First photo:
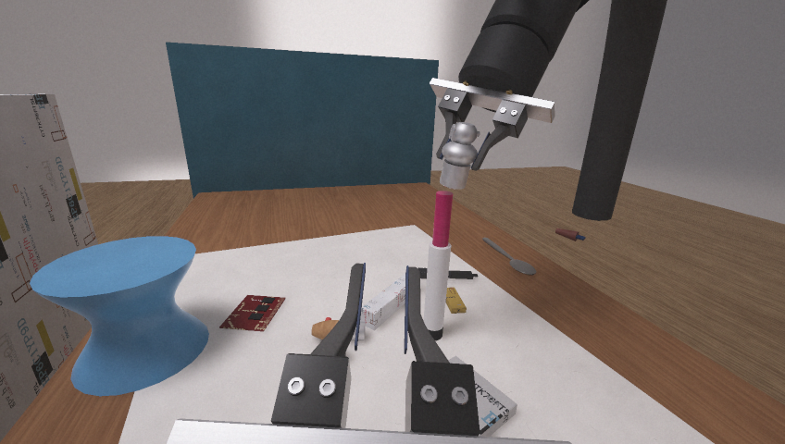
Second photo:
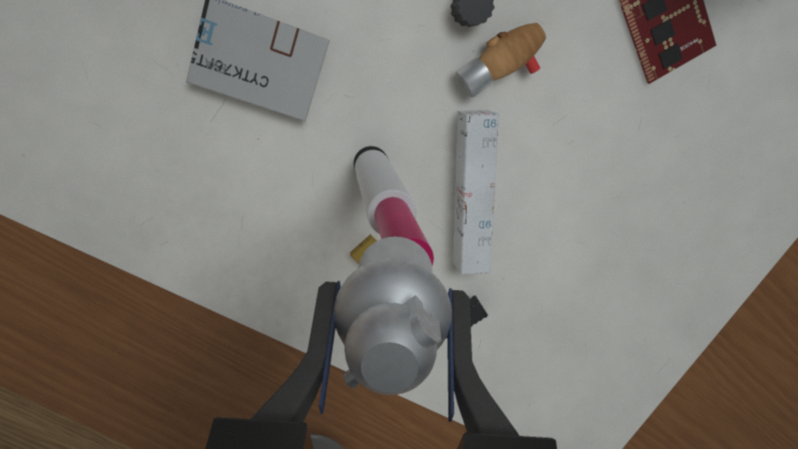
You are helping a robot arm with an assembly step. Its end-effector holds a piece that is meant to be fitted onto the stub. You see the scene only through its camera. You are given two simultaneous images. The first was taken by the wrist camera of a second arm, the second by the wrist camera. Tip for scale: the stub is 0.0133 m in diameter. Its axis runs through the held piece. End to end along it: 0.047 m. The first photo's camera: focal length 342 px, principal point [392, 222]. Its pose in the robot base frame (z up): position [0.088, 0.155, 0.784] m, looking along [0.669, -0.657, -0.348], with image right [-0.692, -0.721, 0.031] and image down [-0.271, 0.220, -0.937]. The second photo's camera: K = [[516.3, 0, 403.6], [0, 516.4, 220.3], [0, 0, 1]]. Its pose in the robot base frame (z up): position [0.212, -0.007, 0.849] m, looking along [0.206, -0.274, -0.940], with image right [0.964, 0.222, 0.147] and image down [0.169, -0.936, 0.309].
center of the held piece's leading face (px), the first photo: [452, 184]
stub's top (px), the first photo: [444, 193]
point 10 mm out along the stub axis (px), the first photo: [445, 180]
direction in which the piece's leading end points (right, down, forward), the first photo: [-0.15, 0.89, 0.44]
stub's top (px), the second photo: [411, 259]
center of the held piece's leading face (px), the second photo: [395, 271]
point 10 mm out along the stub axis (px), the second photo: [417, 273]
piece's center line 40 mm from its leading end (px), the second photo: [390, 349]
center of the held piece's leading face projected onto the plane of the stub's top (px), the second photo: [391, 260]
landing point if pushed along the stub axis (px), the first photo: [451, 194]
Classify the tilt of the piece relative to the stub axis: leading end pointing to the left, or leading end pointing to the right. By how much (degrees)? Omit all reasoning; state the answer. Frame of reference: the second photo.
right, 8 degrees
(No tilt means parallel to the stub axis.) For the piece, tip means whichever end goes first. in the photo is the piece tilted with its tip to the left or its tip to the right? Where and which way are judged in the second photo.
right
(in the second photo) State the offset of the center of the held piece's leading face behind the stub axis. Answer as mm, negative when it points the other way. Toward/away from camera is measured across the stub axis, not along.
-2
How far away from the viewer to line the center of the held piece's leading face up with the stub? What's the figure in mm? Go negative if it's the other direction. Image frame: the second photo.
2
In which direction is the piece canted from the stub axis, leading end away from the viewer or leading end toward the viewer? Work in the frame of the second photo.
away
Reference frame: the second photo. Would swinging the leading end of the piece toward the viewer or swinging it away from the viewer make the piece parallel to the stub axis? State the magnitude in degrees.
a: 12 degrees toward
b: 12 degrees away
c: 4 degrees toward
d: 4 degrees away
c
